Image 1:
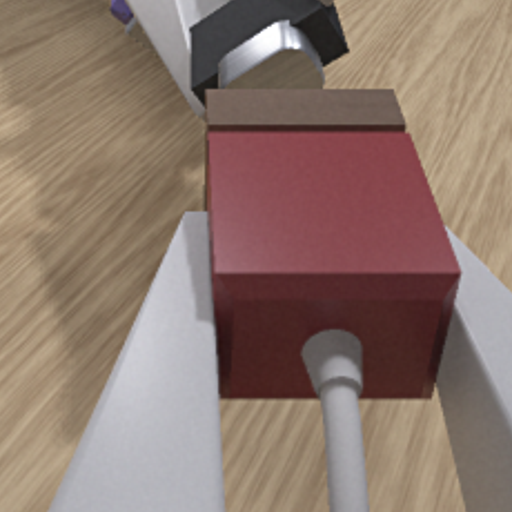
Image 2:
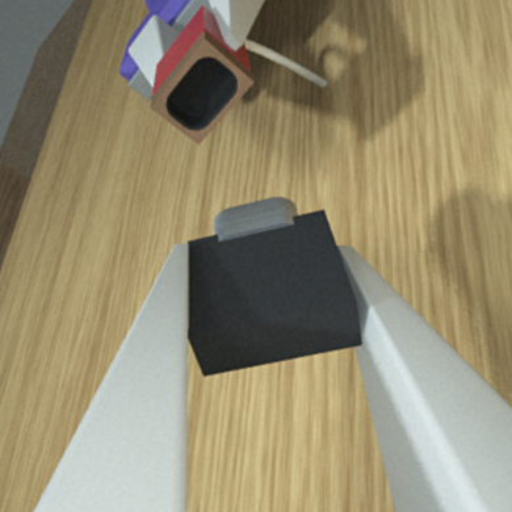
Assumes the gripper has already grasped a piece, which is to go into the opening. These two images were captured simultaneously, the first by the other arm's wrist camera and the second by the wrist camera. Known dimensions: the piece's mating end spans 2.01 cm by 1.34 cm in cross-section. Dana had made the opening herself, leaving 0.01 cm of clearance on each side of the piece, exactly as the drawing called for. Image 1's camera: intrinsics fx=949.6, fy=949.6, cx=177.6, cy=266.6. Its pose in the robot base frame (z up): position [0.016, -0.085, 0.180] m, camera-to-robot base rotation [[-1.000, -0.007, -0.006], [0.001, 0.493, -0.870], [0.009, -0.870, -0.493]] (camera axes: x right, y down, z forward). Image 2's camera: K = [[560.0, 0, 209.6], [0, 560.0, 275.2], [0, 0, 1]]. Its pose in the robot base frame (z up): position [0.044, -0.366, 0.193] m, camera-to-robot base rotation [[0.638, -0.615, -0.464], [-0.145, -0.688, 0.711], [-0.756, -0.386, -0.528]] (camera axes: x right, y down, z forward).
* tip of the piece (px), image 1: (272, 90)
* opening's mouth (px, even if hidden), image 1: (294, 148)
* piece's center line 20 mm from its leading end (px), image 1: (265, 46)
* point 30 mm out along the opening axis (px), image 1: (277, 54)
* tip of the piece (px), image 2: (256, 224)
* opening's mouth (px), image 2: (201, 95)
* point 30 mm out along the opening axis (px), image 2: (203, 138)
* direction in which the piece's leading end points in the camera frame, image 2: [-0.03, -0.62, 0.78]
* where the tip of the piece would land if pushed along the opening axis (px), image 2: (241, 135)
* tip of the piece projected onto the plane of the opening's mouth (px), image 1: (297, 246)
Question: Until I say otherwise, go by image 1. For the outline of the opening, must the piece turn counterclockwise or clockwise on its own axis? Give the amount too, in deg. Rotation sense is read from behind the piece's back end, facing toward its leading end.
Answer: 35° counterclockwise
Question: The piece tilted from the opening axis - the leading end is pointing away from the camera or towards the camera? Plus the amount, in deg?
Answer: 0°
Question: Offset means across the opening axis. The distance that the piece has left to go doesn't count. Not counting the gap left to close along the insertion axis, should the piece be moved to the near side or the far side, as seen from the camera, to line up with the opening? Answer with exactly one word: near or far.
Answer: near
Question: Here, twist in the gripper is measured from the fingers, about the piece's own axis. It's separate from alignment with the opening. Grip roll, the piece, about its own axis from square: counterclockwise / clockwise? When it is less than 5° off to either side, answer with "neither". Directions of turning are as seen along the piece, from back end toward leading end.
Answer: counterclockwise
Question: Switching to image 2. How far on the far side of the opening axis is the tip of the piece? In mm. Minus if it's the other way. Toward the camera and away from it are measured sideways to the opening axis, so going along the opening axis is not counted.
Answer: 14.1
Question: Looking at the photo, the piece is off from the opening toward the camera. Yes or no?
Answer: No
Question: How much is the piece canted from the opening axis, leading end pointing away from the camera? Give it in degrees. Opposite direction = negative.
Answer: 0
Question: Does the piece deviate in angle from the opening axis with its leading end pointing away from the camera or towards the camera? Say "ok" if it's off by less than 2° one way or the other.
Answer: ok
